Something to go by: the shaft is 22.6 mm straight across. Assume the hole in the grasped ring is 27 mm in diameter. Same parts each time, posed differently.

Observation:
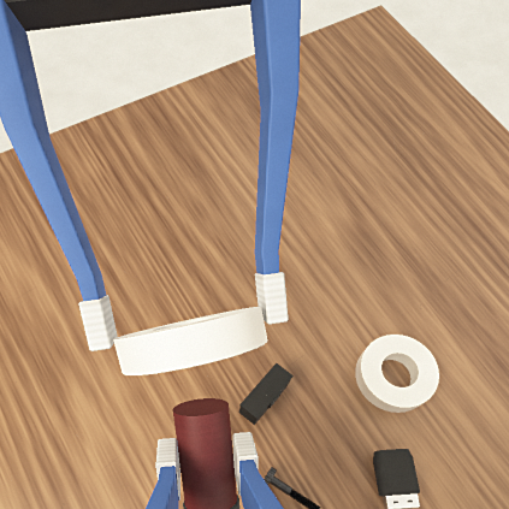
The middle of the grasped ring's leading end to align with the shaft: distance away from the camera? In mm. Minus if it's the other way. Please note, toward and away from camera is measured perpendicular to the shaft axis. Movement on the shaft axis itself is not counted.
1.9
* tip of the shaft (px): (200, 406)
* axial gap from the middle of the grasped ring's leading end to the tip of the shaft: 21.1 mm

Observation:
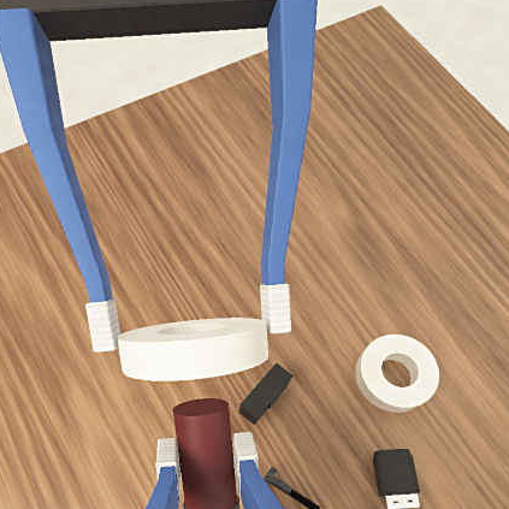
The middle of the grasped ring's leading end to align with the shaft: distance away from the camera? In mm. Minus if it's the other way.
0.0
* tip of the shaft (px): (200, 406)
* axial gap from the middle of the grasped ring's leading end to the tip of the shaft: 18.4 mm
